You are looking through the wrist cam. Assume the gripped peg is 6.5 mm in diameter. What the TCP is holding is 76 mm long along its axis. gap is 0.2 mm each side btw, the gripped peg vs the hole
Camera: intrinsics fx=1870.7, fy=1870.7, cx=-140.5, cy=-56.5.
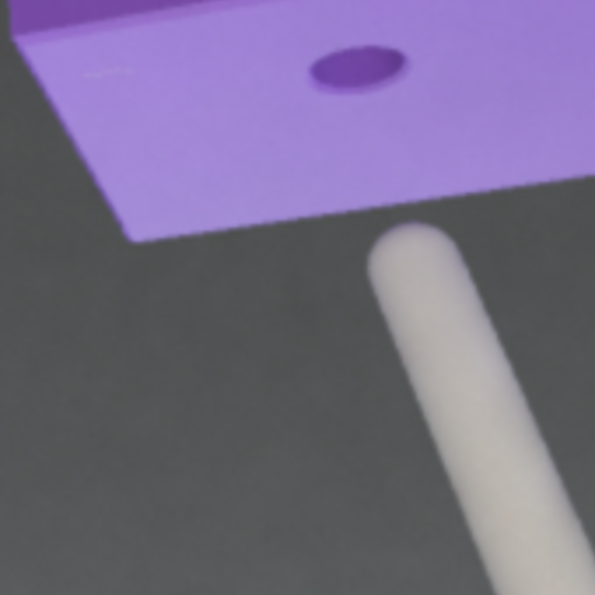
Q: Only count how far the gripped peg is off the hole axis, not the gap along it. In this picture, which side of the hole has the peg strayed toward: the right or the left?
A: It has strayed toward the right.
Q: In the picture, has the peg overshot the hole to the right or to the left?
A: It has overshot to the right.
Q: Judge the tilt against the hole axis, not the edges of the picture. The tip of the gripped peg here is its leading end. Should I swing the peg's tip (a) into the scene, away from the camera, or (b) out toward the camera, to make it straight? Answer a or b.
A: b
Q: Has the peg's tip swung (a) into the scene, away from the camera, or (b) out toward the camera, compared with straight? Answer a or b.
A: a
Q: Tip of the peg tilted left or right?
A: Left
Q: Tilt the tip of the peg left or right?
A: Right
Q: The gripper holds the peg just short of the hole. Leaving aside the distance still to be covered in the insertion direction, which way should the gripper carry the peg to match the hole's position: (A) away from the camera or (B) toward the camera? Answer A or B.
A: B
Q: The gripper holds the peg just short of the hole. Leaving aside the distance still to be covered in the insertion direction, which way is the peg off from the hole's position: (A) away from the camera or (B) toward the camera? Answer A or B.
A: A
